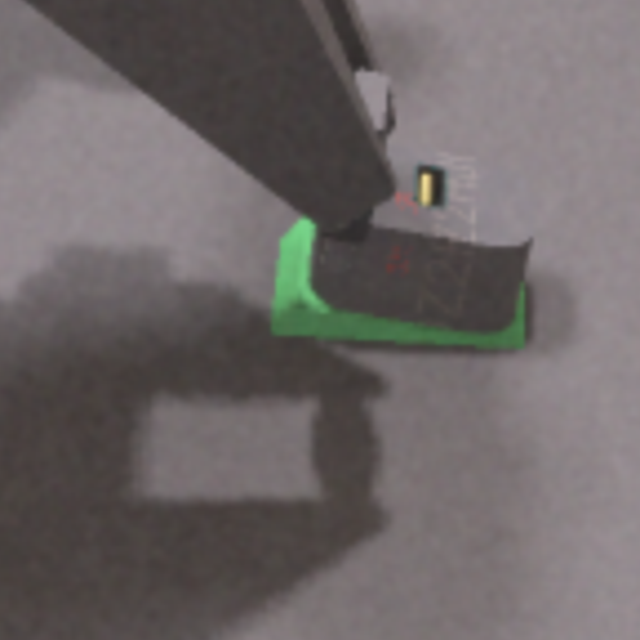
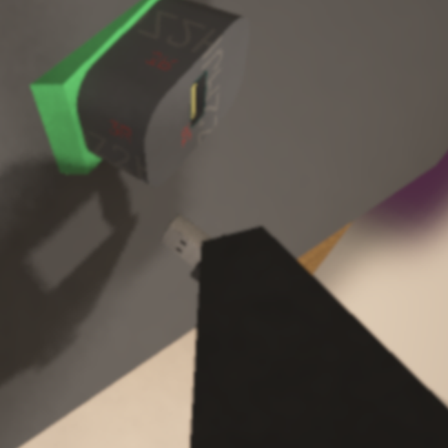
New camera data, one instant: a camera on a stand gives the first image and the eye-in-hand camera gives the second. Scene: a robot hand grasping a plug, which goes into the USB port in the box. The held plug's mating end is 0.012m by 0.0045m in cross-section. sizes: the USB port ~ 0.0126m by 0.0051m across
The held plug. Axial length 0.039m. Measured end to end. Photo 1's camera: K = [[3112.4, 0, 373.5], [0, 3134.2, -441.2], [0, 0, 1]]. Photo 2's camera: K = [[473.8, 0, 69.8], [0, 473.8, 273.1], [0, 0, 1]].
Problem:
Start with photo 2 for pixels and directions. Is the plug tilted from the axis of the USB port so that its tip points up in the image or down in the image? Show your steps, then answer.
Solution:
Tip at [169, 227]
10 mm back along its center line: [199, 250]
If it were straight, that would be at [200, 245]
The difference has a component of 5.9 px down in the image
At about 3.82 px/mm, that's 5.9 / 3.82 = 1.5 mm
Its tail end leans asin(1.5 / 10) = 9° that way, so its tip points up in the image
Final answer: up
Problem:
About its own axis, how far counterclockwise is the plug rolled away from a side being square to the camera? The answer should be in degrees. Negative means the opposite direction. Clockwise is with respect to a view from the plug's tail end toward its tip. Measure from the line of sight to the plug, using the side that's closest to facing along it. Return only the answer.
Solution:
-25
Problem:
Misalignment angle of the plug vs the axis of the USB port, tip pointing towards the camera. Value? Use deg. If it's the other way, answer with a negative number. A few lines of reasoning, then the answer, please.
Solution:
If it were straight, the plug would be seen about 71° from end-on
It's seen about 85° from end-on
Its tail end leans 85 - 71 = 14° away from the camera, so its tip points towards the camera
Final answer: 14
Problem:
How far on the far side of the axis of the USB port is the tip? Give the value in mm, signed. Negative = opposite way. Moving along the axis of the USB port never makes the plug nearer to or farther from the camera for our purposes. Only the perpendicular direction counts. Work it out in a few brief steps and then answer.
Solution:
Photo 2: tip at [169, 227], USB port at [198, 100]
Photo 1: tip at [337, 246], USB port at [430, 186]
Let g be the gap along the axis, d the offset away from photo 2's camera, and s the offset downward in photo 2
s ≈ 30.0 mm
In photo 2 it looks 7.4 mm out along the axis: 0.92 g + 0.39 d - 0.05 s = 7.4
In photo 1 it looks -13.8 mm out along the axis: 0.83 g - 0.43 d - 0.35 s = -13.8
Solving: g = 3.5 mm, d = 14.5 mm
Final answer: 14.5
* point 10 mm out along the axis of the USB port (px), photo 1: [440, 141]
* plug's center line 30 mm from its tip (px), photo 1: [361, 134]
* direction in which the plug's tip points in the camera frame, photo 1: [-0.15, 0.77, 0.62]
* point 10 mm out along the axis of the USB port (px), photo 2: [237, 117]
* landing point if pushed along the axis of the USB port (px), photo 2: [158, 221]
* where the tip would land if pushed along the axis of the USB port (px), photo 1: [333, 262]
